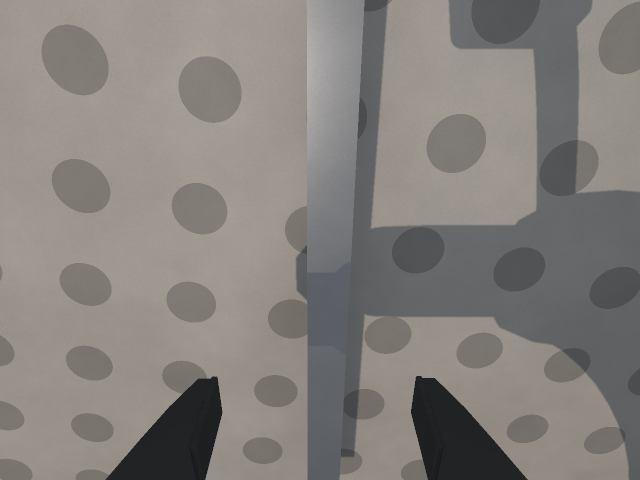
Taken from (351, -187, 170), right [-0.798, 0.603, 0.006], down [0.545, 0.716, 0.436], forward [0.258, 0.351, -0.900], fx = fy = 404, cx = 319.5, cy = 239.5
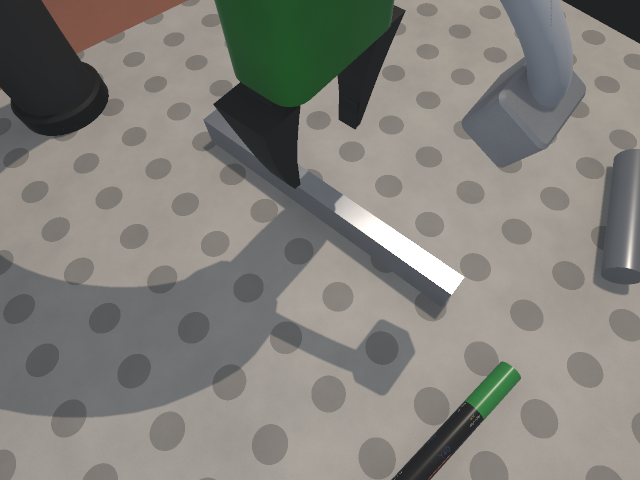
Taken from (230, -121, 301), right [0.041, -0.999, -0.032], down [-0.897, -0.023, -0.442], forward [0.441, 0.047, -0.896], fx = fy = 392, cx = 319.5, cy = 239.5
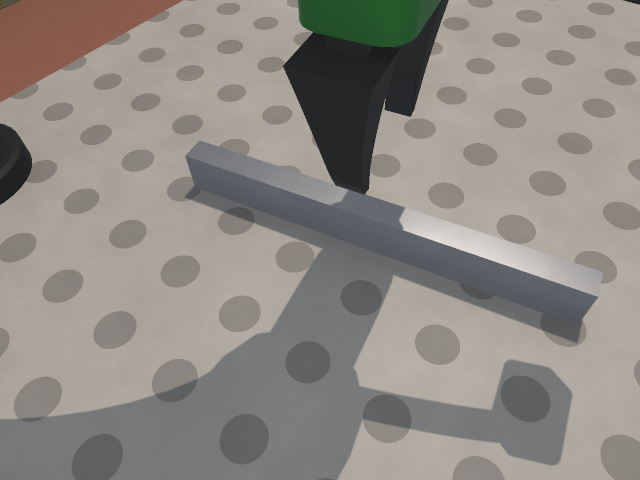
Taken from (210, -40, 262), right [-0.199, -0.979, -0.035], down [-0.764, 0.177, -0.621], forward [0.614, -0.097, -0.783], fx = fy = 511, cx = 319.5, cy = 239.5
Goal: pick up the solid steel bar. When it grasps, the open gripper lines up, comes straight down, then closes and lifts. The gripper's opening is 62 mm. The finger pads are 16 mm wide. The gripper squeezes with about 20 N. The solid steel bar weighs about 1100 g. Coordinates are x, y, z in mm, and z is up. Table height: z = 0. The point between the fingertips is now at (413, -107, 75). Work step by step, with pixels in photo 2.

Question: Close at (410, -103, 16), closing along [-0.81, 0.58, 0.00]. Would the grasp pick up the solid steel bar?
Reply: Open fingertips: (295, 223) and (339, 174)
Their height above the table: 16 mm
Way in: clear.
The fingers overlap it by 15 mm from their tips.
Width at the pads: 17 mm
Once gripped, the pads press on it head-on.
Weight: about 1100 g
Center of mass: (319, 199), 1 mm horizontally from the middle of where it's gripped
The pads can hold that.
Answer: Yes.
